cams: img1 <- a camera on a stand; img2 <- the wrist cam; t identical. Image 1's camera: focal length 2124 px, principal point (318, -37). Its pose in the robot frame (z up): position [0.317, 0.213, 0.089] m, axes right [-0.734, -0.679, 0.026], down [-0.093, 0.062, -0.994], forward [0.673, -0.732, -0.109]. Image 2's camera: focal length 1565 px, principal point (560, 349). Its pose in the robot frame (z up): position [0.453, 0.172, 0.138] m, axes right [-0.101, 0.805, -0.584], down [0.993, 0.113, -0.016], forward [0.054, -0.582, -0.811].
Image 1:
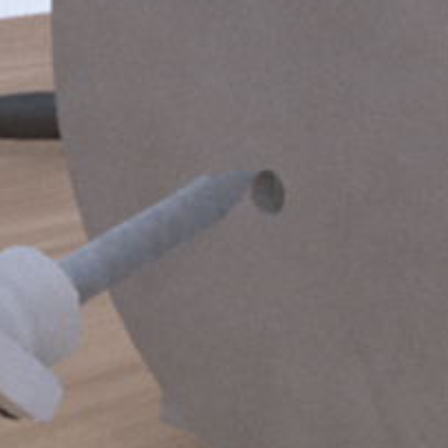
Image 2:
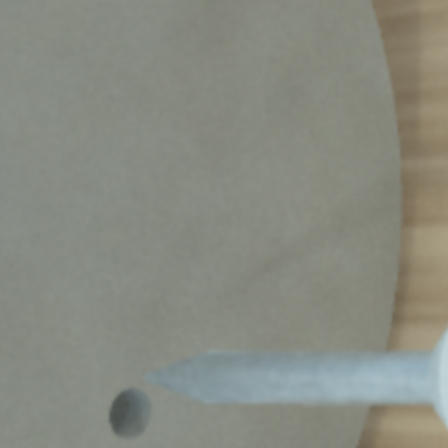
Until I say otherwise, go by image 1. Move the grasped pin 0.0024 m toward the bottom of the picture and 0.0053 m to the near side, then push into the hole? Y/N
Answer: No. That move goes the wrong way. Tilt the grasped pin's tail end 13.7 degrees toward the top of the picture and 3.1 degrees to the far side, pivoting on its leading end. Move the grasped pin 0.0024 m toward the bottom of the picture and 0.0053 m to the far side. Then slide it straight in.
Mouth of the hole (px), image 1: (268, 193)
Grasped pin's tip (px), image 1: (255, 172)
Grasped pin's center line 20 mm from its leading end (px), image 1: (130, 246)
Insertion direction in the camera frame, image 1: [0.68, -0.06, 0.73]
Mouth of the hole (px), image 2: (130, 413)
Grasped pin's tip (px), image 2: (146, 377)
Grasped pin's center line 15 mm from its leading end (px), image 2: (283, 377)
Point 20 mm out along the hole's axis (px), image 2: (275, 444)
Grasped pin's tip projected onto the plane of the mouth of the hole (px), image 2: (101, 369)
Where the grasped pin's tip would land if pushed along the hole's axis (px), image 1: (298, 164)

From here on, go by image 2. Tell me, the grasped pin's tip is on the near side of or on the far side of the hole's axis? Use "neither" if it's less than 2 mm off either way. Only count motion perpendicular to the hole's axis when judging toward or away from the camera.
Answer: Near side

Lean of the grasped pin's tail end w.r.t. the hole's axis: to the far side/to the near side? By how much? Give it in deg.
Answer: 10.9 degrees to the far side

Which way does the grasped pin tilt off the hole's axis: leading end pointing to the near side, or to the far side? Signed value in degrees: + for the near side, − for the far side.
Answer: 10.9
